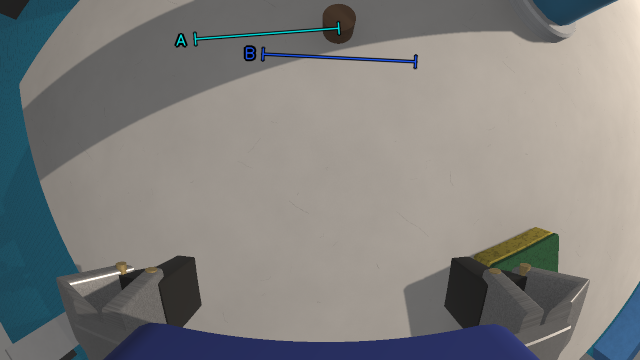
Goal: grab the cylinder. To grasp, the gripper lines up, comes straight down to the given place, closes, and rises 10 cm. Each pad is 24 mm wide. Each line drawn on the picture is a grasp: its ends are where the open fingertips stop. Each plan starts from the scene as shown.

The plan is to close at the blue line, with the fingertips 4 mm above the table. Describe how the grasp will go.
It slips out as the fingers close.

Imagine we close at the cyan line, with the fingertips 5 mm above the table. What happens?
A finger hits the cylinder on the way in.
